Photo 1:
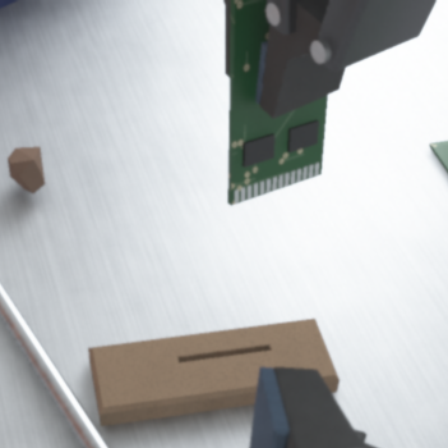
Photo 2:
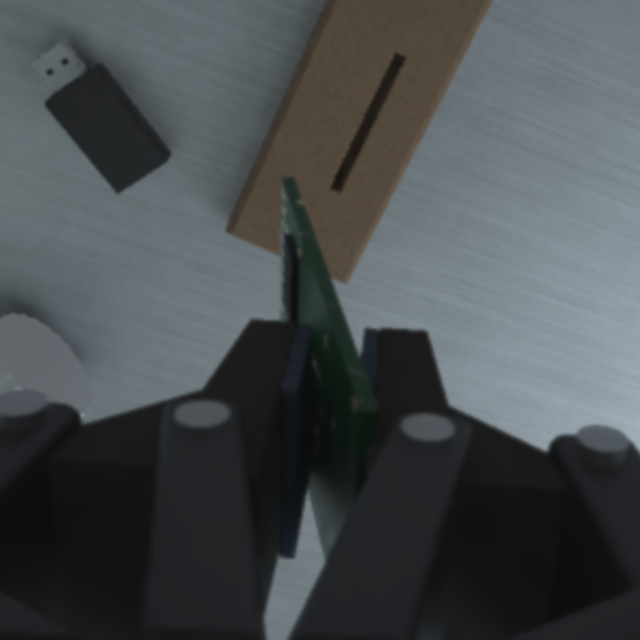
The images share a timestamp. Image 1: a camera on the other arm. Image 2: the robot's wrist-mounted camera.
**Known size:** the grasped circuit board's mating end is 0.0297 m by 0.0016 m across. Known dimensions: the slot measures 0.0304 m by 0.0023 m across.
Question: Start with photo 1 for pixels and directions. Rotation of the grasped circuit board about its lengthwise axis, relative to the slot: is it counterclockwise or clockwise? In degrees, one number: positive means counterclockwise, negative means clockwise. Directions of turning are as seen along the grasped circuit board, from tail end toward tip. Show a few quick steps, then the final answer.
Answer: Across its tip, its midline runs from [229, 205] to [320, 174]
Matched to the slot, that would run from [219, 195] to [331, 183]
So it's rolled about 23° counterclockwise
So: +23
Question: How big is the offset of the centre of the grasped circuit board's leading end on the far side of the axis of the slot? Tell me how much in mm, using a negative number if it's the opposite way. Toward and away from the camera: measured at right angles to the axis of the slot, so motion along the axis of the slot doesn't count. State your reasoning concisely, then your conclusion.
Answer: Photo 1: tip at [275, 189], slot at [224, 353]
Photo 2: tip at [286, 279], slot at [366, 124]
Let g be the gap along the axis, d the offset away from photo 1's camera, and s the offset to the right in photo 1
s ≈ 10.2 mm
In photo 1 it looks 42.9 mm out along the axis: 0.67 g + 0.74 d - 0.02 s = 42.9
In photo 2 it looks -13.1 mm across the axis (right is positive): 0.66 d - 0.76 s = -13.1
Solving: g = 73.3 mm, d = -8.1 mm
So: -8.1
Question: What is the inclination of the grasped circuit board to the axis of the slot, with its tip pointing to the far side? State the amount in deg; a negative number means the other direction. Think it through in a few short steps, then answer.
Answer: If it were straight, the grasped circuit board would be seen about 52° from end-on
It's seen about 63° from end-on
Its tail end leans 63 - 52 = 11° to the far side, so its tip points to the near side
So: -11
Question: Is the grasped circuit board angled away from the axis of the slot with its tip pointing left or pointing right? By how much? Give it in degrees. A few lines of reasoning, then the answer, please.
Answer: Tip at [275, 189]
10 mm back along its center line: [277, 152]
If it were straight, that would be at [279, 156]
The difference has a component of 2.1 px left
At about 4.01 px/mm, that's 2.1 / 4.01 = 0.5 mm
Its tail end leans asin(0.5 / 10) = 3° that way, so its tip points right
So: right, 3°
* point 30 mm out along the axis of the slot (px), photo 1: [229, 285]
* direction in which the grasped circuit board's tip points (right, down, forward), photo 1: [0.01, 0.78, 0.63]
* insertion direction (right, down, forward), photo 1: [-0.02, 0.64, 0.77]
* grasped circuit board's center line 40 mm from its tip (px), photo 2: [339, 463]
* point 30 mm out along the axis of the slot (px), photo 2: [371, 170]
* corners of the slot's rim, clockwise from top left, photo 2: [395, 52], [405, 57], [339, 192], [329, 187]
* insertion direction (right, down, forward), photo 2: [-0.10, -0.47, 0.87]
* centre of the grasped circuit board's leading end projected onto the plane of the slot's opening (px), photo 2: [301, 133]
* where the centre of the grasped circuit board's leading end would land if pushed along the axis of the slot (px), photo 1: [254, 375]
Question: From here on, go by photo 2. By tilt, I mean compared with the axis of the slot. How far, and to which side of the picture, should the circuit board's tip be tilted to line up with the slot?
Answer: 10° to the right
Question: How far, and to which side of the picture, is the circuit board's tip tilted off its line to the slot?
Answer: 10° to the left
